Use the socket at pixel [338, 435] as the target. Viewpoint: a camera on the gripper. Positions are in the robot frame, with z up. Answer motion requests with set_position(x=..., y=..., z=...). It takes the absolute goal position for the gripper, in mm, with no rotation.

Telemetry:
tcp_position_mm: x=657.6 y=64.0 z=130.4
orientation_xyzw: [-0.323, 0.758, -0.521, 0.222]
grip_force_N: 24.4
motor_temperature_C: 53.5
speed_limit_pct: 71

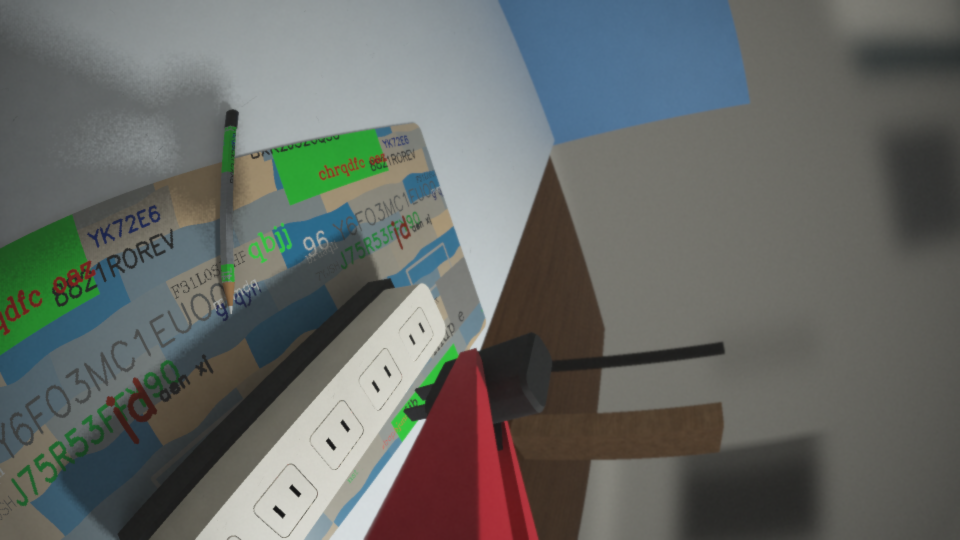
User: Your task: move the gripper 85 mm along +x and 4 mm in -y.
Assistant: set_position(x=742.6, y=60.0, z=130.4)
